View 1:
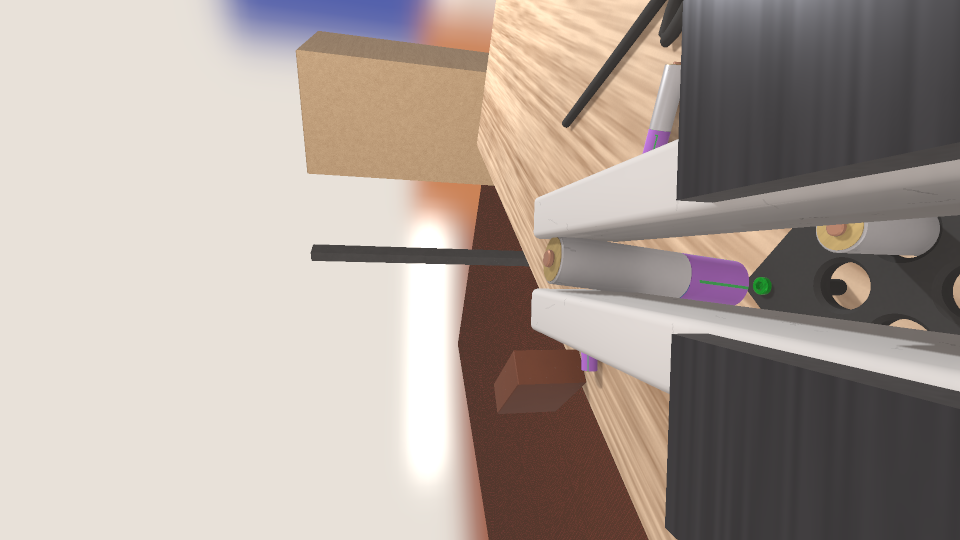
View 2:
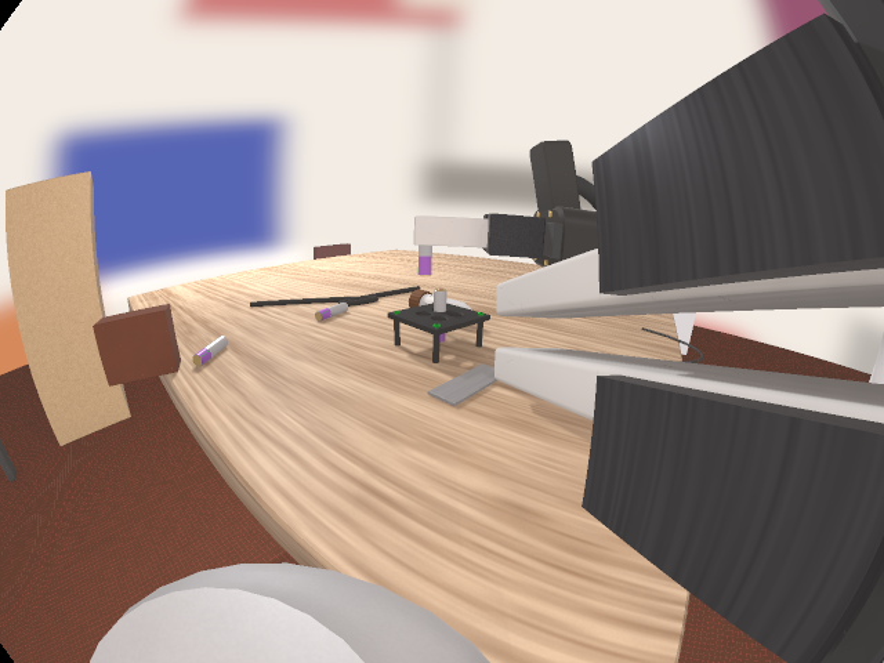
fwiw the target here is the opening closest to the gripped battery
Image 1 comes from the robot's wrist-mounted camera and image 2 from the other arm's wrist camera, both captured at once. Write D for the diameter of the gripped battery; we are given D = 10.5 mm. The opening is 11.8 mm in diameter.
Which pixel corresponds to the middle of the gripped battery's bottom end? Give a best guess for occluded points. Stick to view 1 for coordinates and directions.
(731, 283)
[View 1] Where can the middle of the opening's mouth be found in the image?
(840, 285)
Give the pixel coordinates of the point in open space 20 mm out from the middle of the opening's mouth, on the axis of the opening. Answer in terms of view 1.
(771, 284)
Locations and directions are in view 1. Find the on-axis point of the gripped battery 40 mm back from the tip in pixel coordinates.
(569, 261)
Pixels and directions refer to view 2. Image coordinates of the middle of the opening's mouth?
(424, 313)
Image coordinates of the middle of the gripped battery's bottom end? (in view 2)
(424, 275)
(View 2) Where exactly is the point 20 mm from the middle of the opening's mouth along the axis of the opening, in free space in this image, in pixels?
(424, 288)
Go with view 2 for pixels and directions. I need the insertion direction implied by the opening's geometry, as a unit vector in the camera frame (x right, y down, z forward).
[-0.04, 0.94, 0.33]
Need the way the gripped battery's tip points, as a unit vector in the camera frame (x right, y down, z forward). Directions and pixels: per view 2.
[-0.03, 0.97, 0.24]
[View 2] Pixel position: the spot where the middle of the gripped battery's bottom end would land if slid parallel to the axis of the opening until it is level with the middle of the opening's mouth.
(424, 313)
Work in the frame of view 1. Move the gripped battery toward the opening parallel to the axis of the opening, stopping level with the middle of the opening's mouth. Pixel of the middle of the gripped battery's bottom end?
(840, 285)
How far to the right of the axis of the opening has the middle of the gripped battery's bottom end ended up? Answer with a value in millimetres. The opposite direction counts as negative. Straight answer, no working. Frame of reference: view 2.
0.0
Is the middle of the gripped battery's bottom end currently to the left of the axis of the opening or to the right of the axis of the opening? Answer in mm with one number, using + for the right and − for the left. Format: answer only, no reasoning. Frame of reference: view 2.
0.0
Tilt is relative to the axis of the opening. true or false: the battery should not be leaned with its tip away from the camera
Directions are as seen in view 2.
false
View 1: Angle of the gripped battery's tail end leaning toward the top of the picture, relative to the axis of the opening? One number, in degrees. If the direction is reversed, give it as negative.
+6
